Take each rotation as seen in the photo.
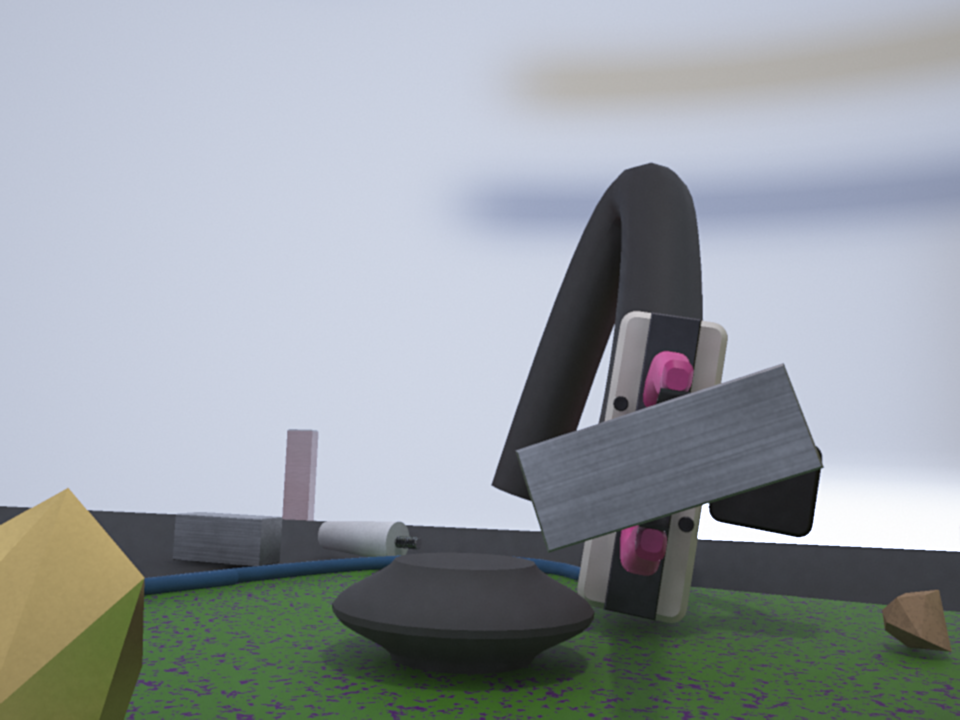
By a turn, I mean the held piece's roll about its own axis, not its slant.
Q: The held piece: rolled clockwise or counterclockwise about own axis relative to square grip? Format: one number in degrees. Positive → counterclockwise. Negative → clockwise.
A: 28
